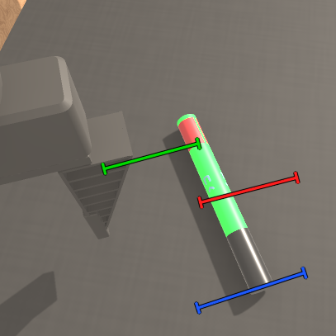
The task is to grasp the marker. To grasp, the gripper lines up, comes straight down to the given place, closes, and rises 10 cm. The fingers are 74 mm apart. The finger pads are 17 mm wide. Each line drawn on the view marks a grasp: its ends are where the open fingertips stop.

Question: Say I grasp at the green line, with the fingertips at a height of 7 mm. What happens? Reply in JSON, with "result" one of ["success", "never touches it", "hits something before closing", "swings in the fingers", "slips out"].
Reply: {"result": "hits something before closing"}
